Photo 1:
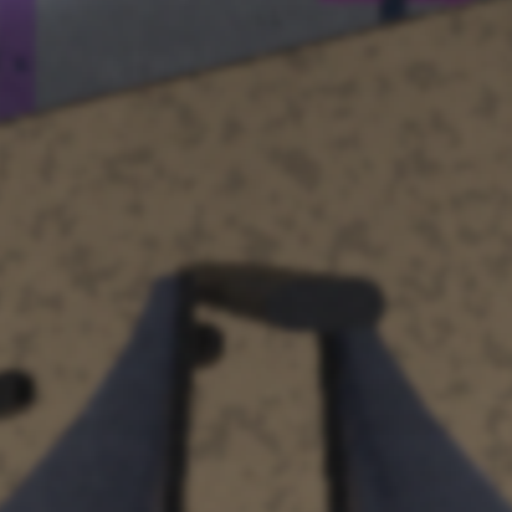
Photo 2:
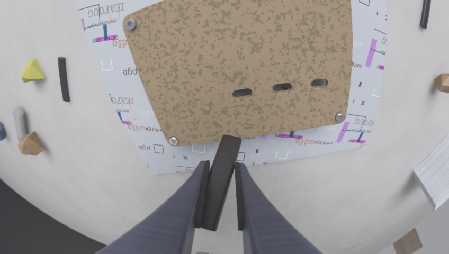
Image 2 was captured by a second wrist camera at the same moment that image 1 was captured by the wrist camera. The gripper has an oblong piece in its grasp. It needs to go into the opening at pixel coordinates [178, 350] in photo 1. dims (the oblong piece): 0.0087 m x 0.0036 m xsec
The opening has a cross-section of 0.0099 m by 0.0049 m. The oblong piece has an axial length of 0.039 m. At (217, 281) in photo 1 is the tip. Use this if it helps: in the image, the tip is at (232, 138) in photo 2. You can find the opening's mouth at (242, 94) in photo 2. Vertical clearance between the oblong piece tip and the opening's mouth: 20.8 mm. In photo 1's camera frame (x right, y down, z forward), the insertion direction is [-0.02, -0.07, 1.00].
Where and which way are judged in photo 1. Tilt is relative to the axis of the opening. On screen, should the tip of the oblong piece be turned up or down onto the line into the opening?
up

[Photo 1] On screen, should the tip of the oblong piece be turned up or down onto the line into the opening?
up

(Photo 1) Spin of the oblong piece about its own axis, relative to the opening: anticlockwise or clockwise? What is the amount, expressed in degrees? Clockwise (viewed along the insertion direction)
Clockwise, 14°

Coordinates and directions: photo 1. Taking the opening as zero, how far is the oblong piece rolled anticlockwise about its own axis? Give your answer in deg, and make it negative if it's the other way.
-14

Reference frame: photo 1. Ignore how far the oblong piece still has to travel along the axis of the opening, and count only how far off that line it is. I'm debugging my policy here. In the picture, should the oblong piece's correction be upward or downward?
Downward

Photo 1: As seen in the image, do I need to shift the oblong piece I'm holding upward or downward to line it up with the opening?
downward

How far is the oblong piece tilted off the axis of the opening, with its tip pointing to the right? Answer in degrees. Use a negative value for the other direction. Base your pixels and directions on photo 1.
-11
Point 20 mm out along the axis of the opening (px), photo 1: (173, 407)
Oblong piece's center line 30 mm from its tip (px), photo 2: (211, 202)
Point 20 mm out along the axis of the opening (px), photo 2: (244, 114)
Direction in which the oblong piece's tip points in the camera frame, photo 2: [0.25, -0.68, 0.69]
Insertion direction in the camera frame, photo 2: [0.05, -0.56, 0.82]
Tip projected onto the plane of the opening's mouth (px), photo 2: (232, 114)
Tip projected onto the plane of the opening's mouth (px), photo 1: (218, 236)

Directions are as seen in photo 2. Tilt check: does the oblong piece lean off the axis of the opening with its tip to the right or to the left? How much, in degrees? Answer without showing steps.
Right, 12°

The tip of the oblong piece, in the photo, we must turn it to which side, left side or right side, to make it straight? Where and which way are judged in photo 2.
left
